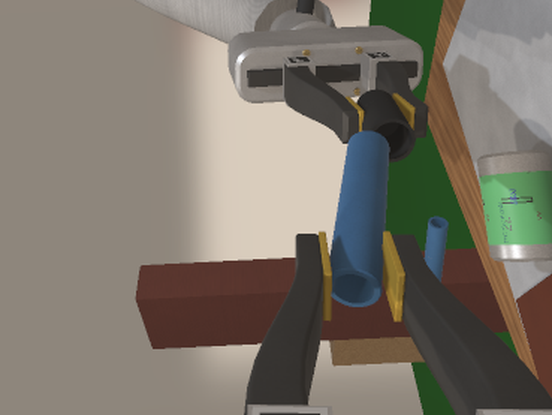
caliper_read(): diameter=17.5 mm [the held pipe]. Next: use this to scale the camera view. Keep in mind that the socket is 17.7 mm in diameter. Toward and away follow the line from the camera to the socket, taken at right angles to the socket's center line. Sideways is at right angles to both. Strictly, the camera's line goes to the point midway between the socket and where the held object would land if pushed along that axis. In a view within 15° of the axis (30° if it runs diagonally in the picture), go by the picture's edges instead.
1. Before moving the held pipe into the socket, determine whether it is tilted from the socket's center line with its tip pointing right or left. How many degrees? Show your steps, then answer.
Tip at (368,147)
50 mm back along its center line: (359,231)
If it were straight, that would be at (391,206)
The difference has a component of 39.7 px left
At about 2.91 px/mm, that's 39.7 / 2.91 = 13.6 mm
Its tail end leans asin(13.6 / 50) = 16° that way, so its tip points right
Answer: Right, 16 degrees
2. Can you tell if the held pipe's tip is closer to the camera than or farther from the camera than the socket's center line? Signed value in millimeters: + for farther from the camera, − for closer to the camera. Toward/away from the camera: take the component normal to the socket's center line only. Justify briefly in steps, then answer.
Tip at (368,147), socket at (391,140)
Gap along the axis ≈ 11.3 mm
Pushed straight in, it lands at (364,137)
Its miss has a component of 13.4 px closer to the camera
Scale that way ≈ 2.08 px/mm
Offset = 13.4 / 2.08 = 6.4 mm
Answer: -6.4
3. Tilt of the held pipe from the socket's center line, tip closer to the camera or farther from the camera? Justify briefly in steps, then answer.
Tip at (368,147)
50 mm back along its center line: (359,231)
If it were straight, that would be at (391,206)
The difference has a component of 14.9 px farther from the camera
At about 2.58 px/mm, that's 14.9 / 2.58 = 5.8 mm
Its tail end leans asin(5.8 / 50) = 7° that way, so its tip points closer to the camera
Answer: Closer
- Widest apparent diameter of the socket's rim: 41 px
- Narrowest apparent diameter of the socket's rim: 36 px
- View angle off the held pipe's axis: 36 degrees
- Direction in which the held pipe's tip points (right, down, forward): [0.24, -0.50, 0.83]
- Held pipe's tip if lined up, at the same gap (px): (396,151)
